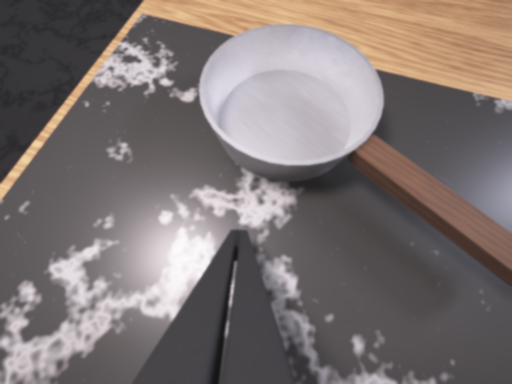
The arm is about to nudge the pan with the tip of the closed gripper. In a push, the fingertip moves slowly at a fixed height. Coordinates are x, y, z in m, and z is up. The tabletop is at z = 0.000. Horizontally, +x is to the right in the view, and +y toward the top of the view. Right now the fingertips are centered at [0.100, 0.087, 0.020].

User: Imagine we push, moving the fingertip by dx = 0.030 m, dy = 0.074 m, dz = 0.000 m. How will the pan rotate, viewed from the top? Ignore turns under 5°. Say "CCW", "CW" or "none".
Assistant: none

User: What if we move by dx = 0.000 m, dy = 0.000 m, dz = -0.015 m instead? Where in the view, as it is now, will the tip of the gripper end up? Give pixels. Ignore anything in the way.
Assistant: [240, 241]

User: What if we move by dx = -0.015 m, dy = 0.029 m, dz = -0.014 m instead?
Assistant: [221, 203]

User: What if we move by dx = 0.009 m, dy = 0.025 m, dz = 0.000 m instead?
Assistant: [252, 201]

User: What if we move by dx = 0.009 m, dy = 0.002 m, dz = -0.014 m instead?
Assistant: [252, 238]
